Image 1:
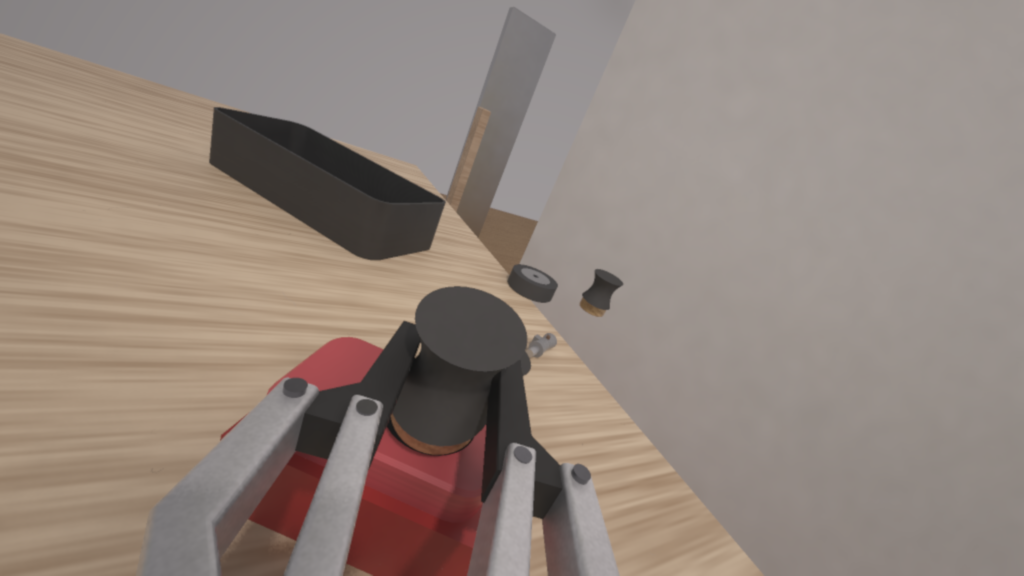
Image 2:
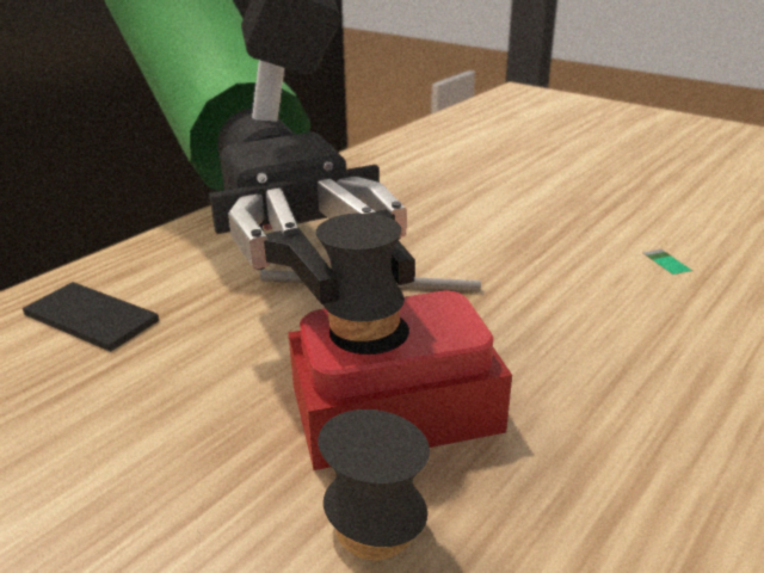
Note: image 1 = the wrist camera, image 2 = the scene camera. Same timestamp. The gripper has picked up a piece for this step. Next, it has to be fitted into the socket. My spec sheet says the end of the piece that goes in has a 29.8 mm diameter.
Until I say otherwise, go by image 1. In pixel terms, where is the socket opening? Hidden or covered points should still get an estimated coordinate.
(431, 415)
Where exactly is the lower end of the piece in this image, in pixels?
(434, 417)
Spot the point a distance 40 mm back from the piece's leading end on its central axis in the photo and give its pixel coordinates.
(471, 330)
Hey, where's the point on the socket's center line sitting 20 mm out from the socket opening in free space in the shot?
(449, 371)
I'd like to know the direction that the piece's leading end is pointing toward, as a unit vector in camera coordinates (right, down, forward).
[-0.37, 0.81, 0.45]
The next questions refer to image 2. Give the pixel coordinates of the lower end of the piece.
(364, 324)
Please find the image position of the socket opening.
(369, 330)
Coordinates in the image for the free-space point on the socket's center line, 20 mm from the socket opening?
(368, 290)
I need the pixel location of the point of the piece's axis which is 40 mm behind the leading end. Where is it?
(358, 236)
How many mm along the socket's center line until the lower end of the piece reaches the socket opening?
2 mm
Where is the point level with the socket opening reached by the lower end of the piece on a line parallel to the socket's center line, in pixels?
(365, 327)
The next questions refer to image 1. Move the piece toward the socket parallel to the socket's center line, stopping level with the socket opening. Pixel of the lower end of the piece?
(432, 421)
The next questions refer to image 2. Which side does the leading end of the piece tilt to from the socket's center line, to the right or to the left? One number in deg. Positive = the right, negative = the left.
+2
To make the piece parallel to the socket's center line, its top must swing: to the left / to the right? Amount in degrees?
right, 2 deg
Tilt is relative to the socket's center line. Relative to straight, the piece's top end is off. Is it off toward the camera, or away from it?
away
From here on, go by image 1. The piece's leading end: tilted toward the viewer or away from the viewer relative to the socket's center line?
away
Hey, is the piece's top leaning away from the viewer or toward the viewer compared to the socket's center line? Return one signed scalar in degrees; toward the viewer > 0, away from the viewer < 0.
+5
